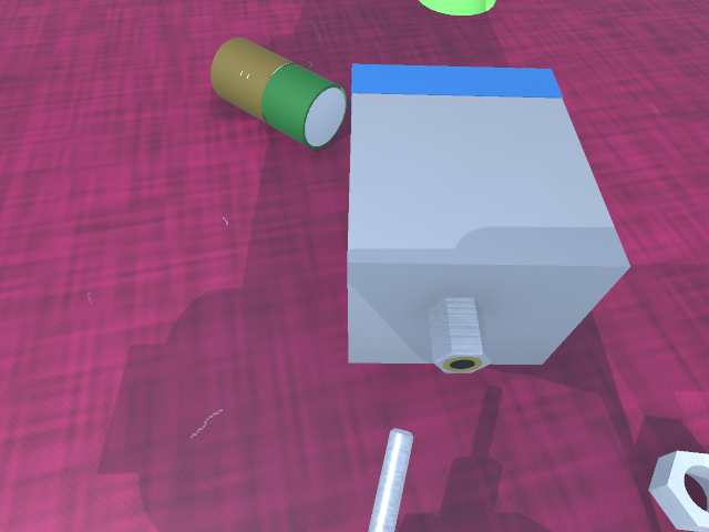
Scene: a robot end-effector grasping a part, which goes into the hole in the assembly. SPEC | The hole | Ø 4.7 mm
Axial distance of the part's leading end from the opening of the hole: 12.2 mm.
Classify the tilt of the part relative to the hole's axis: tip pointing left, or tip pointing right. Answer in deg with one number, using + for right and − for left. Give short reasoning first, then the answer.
Tip at (402, 430)
10 mm back along its center line: (389, 494)
If it were straight, that would be at (405, 496)
The difference has a component of 17.8 px left
At about 6.29 px/mm, that's 17.8 / 6.29 = 2.8 mm
Its rear end leans asin(2.8 / 10) = 16° that way, so its tip points right
So: 16
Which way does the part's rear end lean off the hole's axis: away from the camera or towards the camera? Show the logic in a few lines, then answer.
If it were straight, the part would be seen about 76° from end-on
It's seen about 89° from end-on
Its rear end leans 89 - 76 = 13° away from the camera, so its tip points towards the camera
So: Away
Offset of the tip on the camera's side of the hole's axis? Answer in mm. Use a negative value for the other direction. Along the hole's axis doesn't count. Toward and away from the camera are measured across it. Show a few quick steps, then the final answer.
Tip at (402, 430), hole at (462, 364)
Gap along the axis ≈ 12.2 mm
Pushed straight in, it lands at (399, 361)
Its miss has a component of 6.7 px towards the camera
Scale that way ≈ 2.06 px/mm
Offset = 6.7 / 2.06 = 3.3 mm
So: 3.3
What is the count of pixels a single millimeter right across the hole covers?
5.4
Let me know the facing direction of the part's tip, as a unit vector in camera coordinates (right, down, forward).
[0.25, -0.91, 0.34]
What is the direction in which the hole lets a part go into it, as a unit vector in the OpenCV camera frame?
[0.00, -0.82, 0.58]
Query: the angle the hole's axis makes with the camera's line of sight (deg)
69°
